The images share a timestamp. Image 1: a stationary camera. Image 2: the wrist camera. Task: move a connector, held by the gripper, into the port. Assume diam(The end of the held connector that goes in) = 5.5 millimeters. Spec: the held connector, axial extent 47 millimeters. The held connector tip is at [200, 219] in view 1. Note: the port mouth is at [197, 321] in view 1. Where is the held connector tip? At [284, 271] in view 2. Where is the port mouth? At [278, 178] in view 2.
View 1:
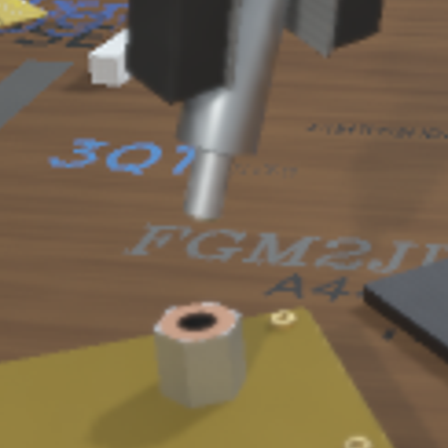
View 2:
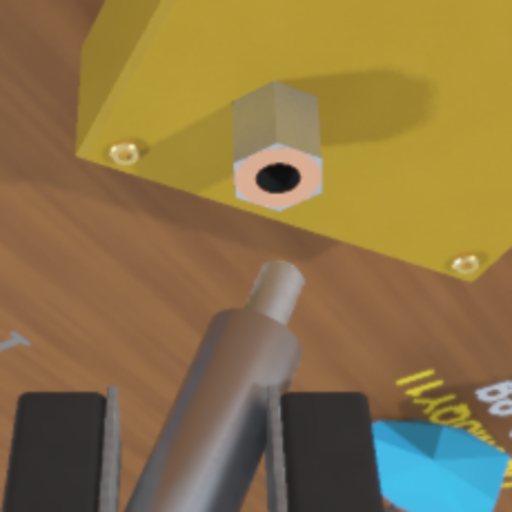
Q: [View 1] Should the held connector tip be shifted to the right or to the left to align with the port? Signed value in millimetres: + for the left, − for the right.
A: +1.9
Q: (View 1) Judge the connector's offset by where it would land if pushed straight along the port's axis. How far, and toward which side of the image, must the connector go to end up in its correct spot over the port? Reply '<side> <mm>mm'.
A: left 1.9mm
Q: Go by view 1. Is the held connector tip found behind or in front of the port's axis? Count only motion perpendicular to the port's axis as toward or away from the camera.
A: In front
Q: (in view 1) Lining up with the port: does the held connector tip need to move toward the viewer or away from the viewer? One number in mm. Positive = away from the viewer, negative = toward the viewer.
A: +2.7
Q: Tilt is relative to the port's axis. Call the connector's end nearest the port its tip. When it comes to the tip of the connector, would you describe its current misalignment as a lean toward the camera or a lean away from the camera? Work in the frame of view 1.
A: Toward
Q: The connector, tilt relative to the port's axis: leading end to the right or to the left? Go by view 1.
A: Left
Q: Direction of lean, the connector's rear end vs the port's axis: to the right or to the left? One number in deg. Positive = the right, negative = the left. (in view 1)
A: +17
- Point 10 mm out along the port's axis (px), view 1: [191, 261]
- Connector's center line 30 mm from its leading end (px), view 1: [242, 13]
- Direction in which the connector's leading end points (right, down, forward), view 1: [-0.22, 0.96, 0.19]
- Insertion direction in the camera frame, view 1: [0.03, 0.90, 0.44]
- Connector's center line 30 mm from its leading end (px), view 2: [198, 473]
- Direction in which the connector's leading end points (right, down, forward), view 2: [0.35, -0.81, 0.46]
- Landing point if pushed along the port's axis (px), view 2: [279, 160]
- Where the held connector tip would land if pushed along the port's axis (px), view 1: [211, 329]
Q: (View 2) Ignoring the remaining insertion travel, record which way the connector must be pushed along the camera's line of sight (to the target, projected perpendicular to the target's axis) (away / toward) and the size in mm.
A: Away, 3.3 mm
